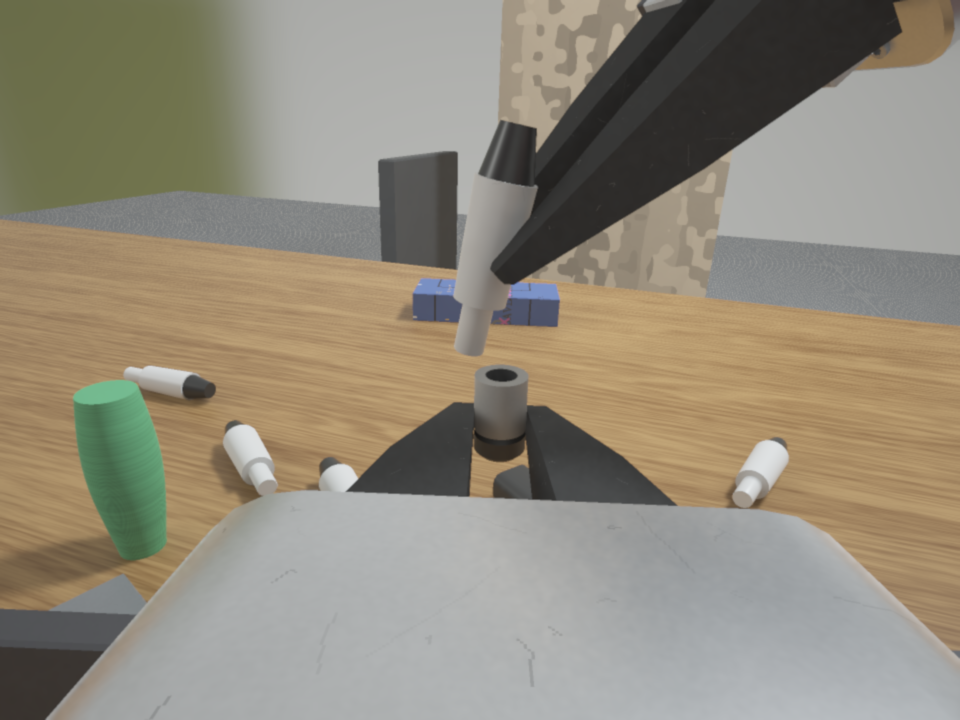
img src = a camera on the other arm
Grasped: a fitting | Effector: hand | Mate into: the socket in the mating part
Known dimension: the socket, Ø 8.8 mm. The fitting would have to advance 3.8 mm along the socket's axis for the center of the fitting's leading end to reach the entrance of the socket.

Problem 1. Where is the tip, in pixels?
(468, 350)
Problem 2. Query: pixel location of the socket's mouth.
(501, 375)
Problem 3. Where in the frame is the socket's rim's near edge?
(501, 381)
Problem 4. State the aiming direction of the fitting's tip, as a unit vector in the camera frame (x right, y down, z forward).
[-0.21, 0.90, 0.39]
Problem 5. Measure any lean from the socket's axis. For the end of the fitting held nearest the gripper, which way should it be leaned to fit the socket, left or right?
left
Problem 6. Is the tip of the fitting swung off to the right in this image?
No.
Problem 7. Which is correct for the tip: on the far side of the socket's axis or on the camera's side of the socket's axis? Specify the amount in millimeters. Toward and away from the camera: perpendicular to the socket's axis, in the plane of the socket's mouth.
far side, 8.2 mm
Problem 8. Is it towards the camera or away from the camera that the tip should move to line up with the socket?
towards
